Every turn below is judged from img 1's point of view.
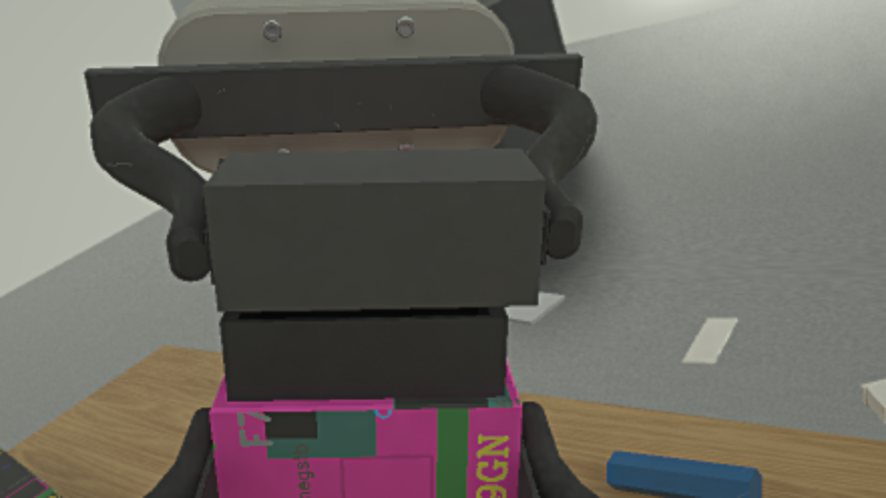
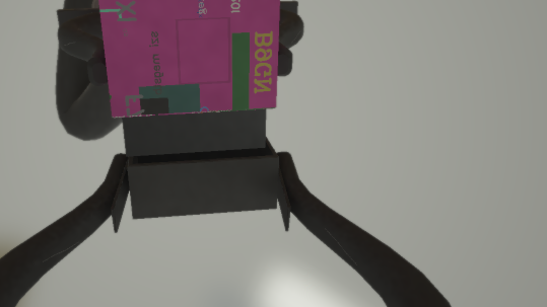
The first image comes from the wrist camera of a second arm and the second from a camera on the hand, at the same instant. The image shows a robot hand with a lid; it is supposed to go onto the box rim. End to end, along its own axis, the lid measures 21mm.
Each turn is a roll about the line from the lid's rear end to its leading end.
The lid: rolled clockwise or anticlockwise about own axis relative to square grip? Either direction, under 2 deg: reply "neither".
clockwise
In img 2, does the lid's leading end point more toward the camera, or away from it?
toward
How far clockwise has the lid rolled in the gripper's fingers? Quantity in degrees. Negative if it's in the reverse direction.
6
